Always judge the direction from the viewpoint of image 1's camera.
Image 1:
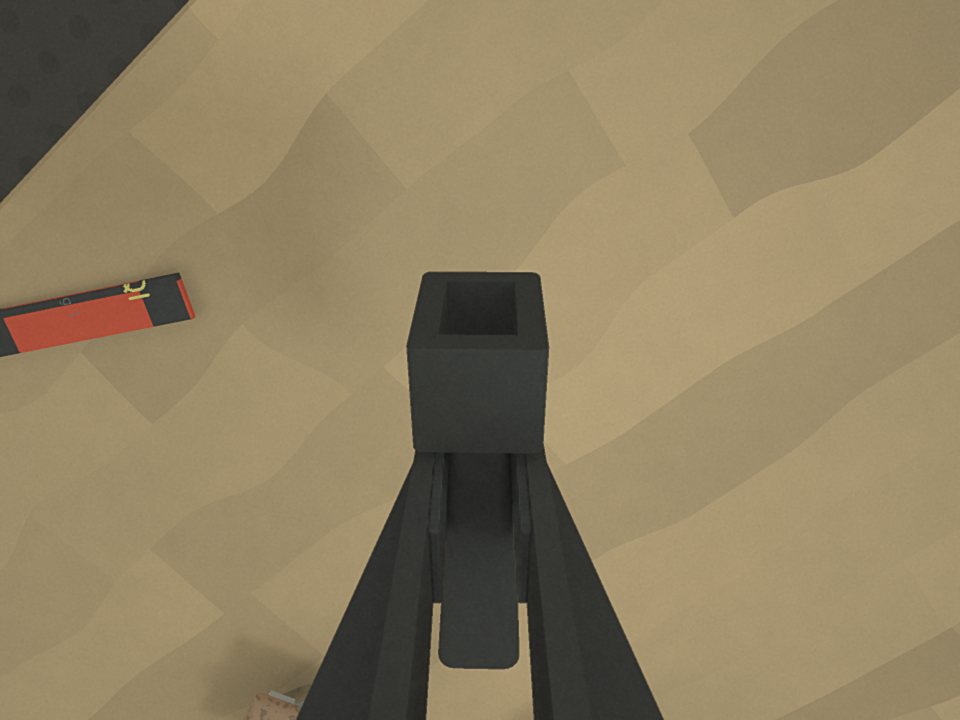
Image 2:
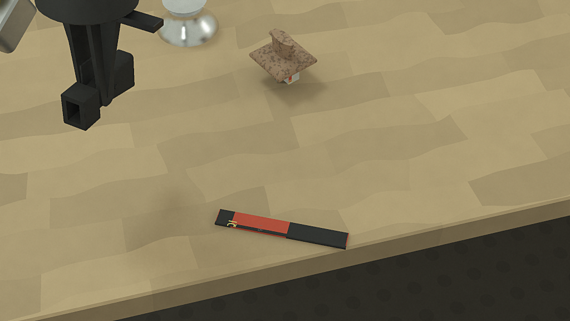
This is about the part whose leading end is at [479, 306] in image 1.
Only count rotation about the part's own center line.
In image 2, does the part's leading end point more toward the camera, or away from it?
toward

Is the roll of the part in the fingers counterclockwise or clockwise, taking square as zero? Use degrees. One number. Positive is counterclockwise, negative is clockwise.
-1
